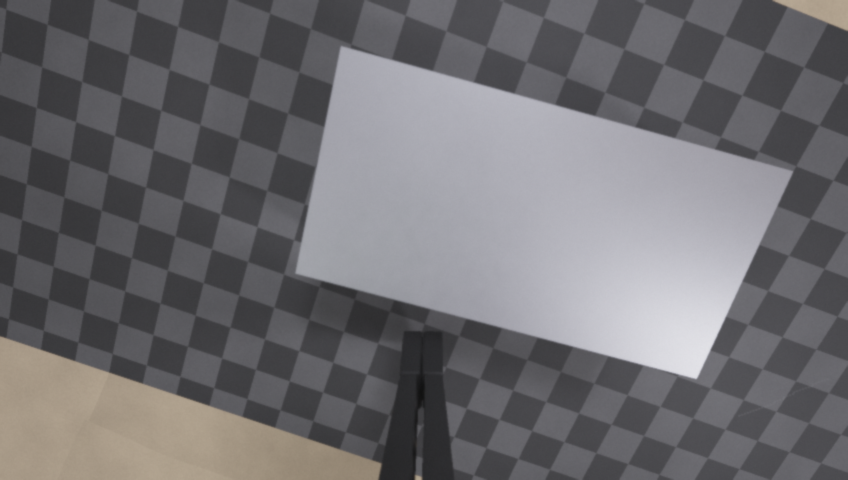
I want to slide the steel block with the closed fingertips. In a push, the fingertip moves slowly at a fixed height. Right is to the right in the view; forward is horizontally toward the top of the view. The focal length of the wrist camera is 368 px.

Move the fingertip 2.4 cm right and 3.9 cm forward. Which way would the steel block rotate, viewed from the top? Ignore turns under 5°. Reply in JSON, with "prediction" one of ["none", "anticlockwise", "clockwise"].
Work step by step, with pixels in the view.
The push goes from [423, 349] to [499, 238].
In the view, it goes mostly up.
The center of mass is at [516, 214]. Projected to the push's height, it's at [512, 212].
The push's line passes through the center of mass.
Pushing up, through the center of mass, slides it with almost no turn.
Answer: {"prediction": "none"}

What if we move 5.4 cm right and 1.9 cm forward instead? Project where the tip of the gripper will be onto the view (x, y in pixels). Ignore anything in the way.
[586, 299]

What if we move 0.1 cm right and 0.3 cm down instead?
[427, 345]
